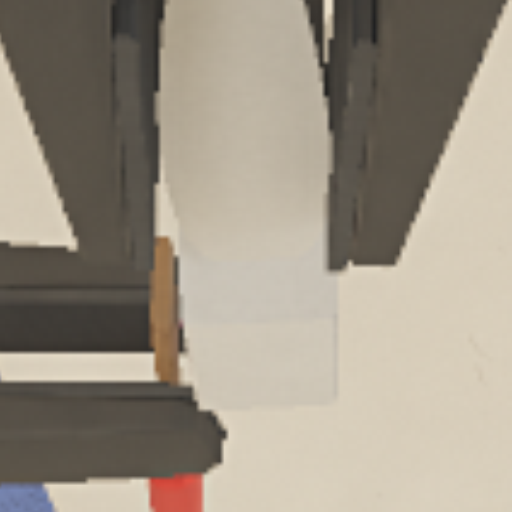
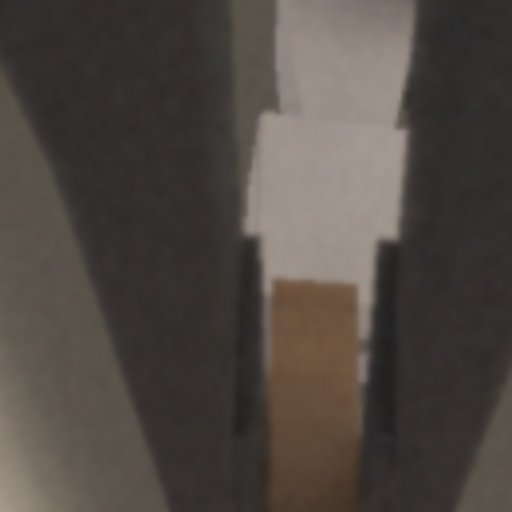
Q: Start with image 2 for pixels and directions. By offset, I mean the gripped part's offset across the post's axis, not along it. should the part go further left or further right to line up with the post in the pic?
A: further left
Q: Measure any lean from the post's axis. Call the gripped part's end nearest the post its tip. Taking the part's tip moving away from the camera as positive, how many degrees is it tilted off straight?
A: 2°
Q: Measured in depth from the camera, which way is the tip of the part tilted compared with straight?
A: Away from the camera
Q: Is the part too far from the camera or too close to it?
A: Too far from the camera, by 8.4 mm.
